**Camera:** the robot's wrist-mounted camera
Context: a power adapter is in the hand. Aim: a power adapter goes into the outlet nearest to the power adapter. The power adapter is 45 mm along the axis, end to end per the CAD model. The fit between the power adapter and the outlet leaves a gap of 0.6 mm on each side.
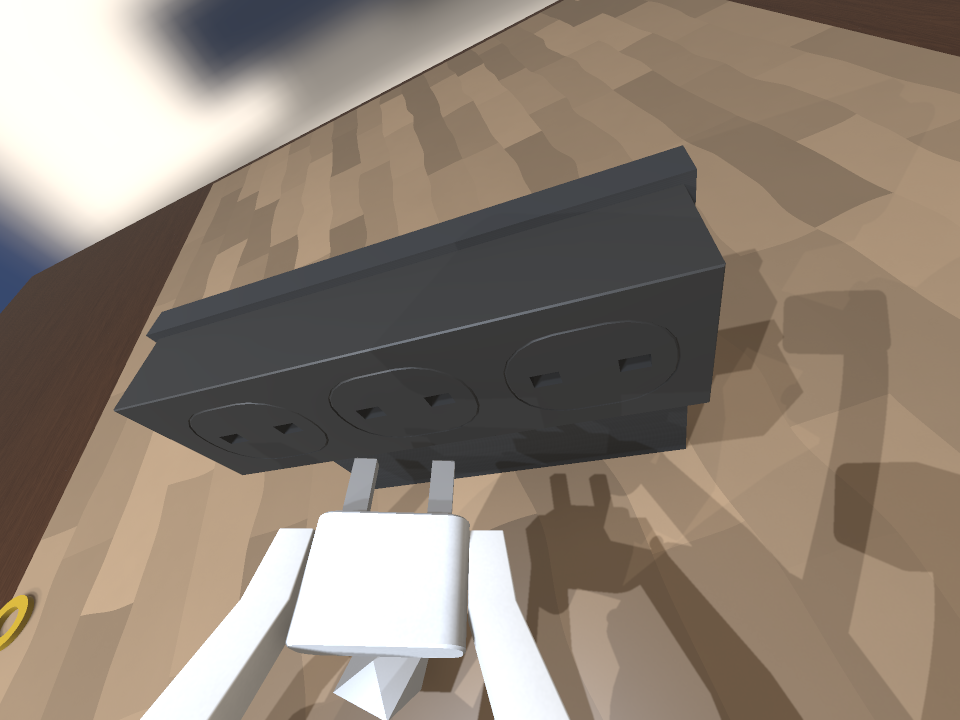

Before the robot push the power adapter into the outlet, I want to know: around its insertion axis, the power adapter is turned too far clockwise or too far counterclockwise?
Too far clockwise

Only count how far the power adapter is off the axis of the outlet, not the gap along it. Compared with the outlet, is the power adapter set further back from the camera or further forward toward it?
Further back

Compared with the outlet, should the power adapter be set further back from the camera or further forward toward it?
Further forward

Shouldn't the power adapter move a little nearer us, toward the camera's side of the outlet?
Yes

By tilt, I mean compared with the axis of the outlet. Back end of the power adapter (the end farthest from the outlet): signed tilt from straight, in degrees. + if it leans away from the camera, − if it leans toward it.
-4°

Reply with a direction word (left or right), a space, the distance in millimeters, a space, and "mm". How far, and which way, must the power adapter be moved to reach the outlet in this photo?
left 2.4 mm

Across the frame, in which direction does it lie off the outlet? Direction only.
right
